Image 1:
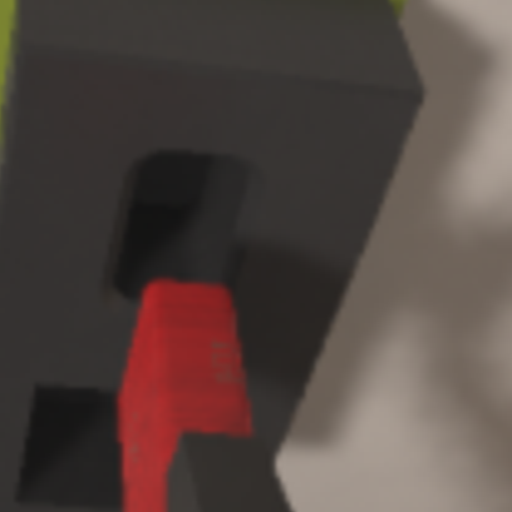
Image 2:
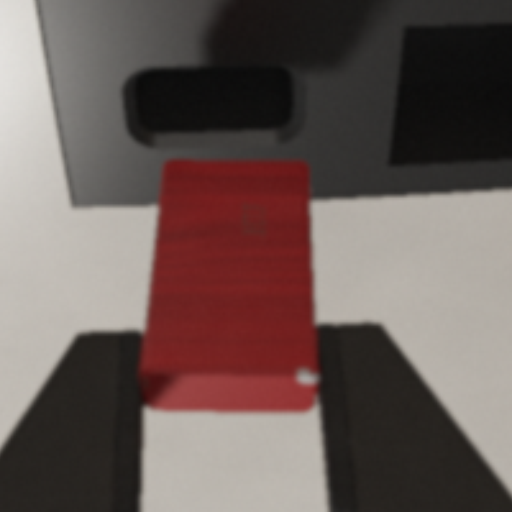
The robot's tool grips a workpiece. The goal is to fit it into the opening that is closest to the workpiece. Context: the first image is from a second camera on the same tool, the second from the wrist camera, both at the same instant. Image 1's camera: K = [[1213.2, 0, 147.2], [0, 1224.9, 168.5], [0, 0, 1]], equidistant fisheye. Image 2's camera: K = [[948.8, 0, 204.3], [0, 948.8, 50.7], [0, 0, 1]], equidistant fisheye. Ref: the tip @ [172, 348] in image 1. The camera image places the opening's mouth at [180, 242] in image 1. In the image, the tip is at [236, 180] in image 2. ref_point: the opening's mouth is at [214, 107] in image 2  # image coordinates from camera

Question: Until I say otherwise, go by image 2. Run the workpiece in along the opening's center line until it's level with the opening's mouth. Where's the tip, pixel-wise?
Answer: [232, 114]
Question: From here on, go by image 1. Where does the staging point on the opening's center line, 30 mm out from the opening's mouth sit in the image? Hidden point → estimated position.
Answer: [201, 446]
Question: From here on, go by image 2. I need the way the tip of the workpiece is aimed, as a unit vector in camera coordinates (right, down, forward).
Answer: [0.05, -0.60, 0.80]
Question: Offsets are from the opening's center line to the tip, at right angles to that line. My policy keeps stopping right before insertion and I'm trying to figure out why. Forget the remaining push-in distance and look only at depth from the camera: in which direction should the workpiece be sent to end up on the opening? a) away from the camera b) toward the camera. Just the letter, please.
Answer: b
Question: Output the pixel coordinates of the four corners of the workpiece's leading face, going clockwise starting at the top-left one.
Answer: [165, 159], [306, 159], [304, 201], [168, 200]
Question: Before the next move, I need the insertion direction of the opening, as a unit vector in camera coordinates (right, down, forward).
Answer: [-0.01, -0.60, 0.80]
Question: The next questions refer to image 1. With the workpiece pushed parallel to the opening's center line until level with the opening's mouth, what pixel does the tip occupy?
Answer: [163, 257]
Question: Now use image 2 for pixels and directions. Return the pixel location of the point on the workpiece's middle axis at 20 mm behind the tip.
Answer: [232, 291]
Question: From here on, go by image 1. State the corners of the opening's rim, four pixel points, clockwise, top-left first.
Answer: [144, 157], [257, 169], [211, 317], [109, 308]
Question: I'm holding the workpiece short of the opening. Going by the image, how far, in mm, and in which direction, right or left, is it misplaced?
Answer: 2.1 mm, left
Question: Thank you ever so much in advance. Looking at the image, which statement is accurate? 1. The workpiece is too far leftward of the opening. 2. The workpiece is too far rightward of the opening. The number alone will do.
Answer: 1
